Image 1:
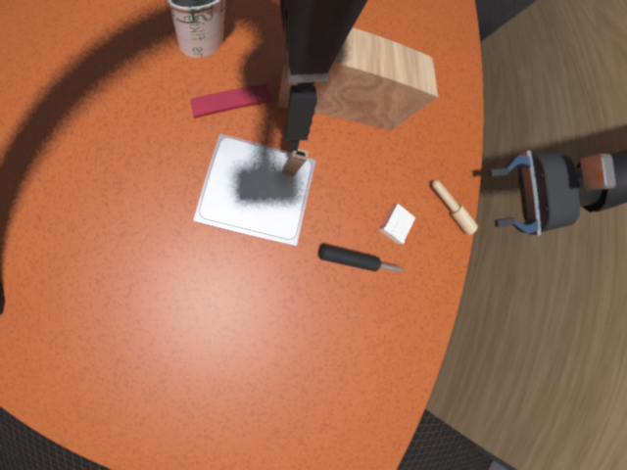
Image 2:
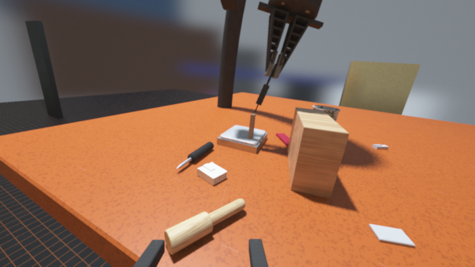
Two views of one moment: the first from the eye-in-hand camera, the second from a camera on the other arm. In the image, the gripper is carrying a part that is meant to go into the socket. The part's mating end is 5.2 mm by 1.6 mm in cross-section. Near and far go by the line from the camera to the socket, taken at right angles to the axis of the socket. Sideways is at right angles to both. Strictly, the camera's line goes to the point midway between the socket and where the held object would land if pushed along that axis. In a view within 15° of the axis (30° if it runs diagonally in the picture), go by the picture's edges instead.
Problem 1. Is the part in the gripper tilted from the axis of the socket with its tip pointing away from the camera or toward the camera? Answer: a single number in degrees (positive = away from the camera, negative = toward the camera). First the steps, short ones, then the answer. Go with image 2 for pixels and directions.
If it were straight, the part would be seen about 77° from end-on
It's seen about 82° from end-on
Its back end leans 82 - 77 = 5° away from the camera, so its tip points toward the camera
Answer: -5
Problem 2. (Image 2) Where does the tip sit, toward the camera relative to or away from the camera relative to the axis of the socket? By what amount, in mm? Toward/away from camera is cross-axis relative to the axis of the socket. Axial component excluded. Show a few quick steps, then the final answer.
Image 2: tip at [254, 113], socket at [253, 113]
Image 1: tip at [293, 150], socket at [300, 153]
Let g be the gap along the axis, d the offset away from image 2's camera, and s the offset to the right in image 2
s ≈ 1.6 mm
In image 2 it looks 1.6 mm out along the axis: 0.97 g + 0.23 d = 1.6
In image 1 it looks -4.8 mm across the axis (right is positive): -0.83 d - 0.55 s = -4.8
Solving: g = 0.5 mm, d = 4.7 mm
Answer: away, 4.7 mm
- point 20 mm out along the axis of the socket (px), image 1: [309, 141]
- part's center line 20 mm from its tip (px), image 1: [297, 127]
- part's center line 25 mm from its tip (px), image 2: [261, 98]
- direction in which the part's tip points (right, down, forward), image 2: [-0.38, 0.89, 0.24]
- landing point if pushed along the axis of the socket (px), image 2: [254, 113]
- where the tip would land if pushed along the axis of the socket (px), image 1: [292, 150]
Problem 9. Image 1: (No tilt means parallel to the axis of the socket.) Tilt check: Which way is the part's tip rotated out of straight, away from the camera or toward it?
The tip is rotated 12° toward the camera.
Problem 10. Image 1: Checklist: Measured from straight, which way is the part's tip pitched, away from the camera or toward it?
The tip is pitched 12° toward the camera.
